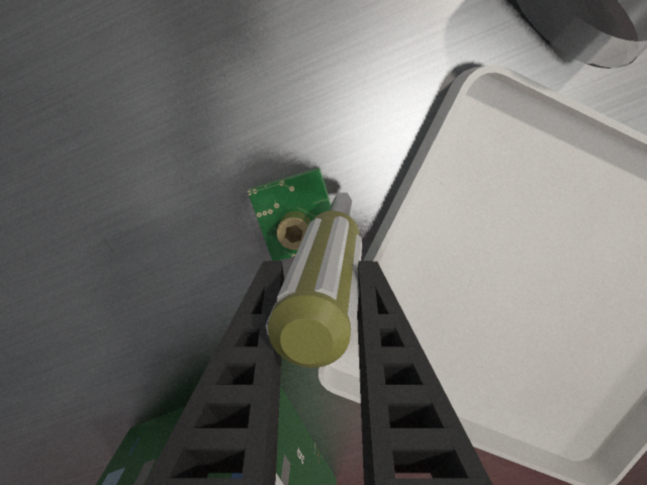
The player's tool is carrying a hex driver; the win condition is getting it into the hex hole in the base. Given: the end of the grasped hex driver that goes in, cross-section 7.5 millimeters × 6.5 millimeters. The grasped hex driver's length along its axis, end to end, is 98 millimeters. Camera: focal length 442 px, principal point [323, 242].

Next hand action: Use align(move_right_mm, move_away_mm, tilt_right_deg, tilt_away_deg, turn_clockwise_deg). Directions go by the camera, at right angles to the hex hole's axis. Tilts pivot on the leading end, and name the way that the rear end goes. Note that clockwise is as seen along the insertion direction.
align(-17.3, 16.4, 5, -2, -17)
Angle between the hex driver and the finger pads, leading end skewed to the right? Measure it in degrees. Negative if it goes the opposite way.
6.1
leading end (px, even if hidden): [342, 200]
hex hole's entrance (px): [293, 234]
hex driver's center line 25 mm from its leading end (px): [337, 219]
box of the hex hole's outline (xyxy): [284, 225, 302, 242]
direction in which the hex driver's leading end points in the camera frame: [0.11, -0.35, 0.93]
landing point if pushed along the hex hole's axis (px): [342, 200]
